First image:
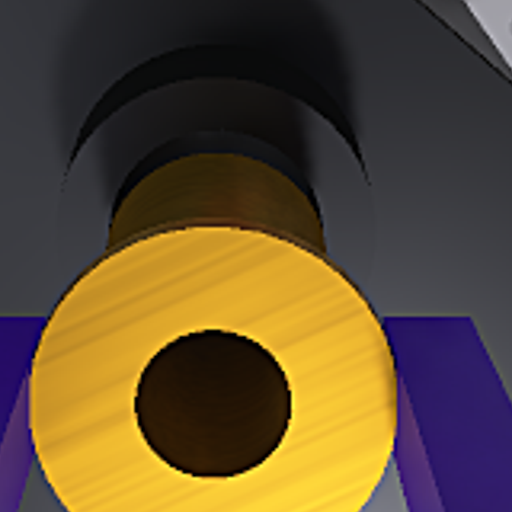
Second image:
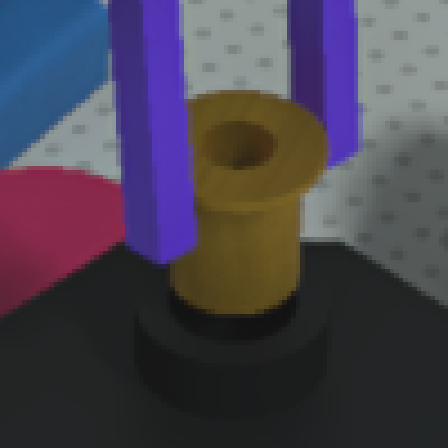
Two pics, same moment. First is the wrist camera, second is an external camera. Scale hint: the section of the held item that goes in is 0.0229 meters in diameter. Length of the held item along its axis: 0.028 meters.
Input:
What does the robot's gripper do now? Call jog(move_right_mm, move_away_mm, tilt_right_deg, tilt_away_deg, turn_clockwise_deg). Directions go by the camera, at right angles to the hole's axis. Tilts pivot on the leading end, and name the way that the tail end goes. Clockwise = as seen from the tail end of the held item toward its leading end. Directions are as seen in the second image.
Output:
jog(0.0, -0.1, 0, 0, 0)
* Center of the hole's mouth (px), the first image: x=215, y=233
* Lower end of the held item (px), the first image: x=216, y=259
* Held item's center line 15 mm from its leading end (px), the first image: x=214, y=329
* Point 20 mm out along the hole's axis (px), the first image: x=214, y=321
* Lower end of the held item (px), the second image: x=234, y=271
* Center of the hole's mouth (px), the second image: x=232, y=300
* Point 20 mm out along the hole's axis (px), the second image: x=236, y=211
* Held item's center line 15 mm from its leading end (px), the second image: x=236, y=205
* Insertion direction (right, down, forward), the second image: [0.04, 0.66, 0.75]
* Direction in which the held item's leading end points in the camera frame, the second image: [0.04, 0.65, 0.76]
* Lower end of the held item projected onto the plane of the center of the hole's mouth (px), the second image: x=233, y=300
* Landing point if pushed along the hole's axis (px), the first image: x=216, y=233
